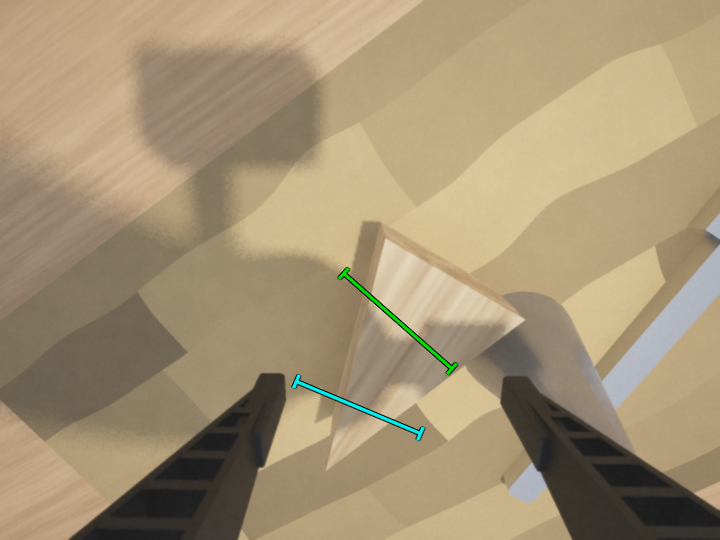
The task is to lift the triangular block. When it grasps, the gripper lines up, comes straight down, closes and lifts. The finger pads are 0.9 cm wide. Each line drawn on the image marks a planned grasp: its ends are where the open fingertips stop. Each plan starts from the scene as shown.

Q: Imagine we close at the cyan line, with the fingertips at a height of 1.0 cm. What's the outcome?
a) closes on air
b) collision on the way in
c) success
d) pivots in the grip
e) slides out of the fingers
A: c

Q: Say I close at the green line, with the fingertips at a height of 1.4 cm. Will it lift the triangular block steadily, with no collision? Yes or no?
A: Yes
